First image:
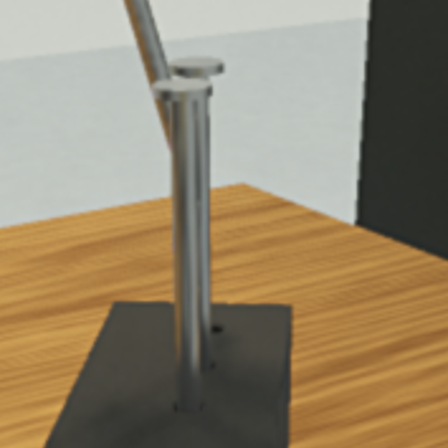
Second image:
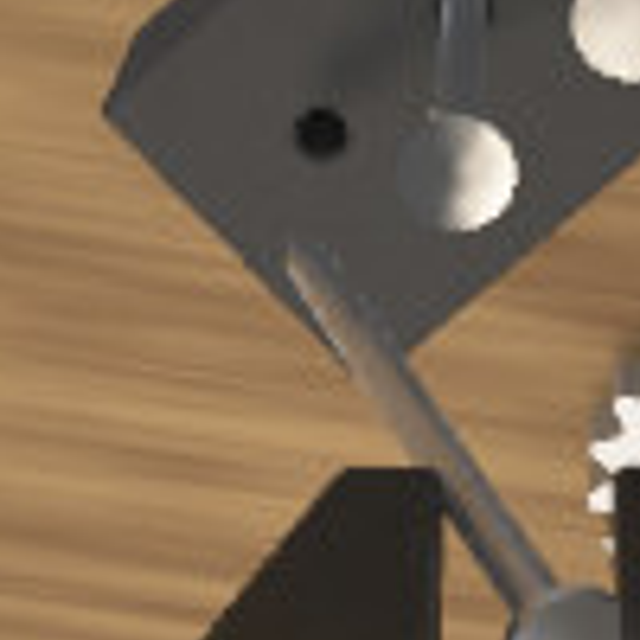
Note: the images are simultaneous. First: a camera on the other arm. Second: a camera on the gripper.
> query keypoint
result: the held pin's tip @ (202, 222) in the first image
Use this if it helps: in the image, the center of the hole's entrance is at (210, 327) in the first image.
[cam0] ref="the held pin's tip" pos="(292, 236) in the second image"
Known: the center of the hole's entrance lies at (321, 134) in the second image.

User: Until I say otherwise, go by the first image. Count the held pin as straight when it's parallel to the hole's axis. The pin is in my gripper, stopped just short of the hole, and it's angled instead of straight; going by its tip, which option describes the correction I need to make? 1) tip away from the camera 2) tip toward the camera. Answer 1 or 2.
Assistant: 2
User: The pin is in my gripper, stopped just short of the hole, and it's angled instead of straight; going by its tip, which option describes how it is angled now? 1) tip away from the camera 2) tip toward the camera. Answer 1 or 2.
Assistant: 1
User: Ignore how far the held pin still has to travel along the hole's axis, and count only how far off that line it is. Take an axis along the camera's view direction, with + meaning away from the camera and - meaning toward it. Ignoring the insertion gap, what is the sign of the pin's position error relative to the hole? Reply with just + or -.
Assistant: +
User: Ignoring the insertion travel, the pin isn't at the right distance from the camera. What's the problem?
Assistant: It's too far from the camera.
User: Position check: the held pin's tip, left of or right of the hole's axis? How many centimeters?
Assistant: Left, 0.1 cm
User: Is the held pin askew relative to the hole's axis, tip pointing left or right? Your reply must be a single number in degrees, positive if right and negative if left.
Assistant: 15
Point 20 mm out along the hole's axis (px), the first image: (209, 170)
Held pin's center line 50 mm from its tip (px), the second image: (556, 630)
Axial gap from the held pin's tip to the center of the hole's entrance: 1.3 cm
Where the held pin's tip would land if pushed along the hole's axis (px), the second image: (306, 172)
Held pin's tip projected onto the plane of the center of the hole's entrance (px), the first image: (204, 321)
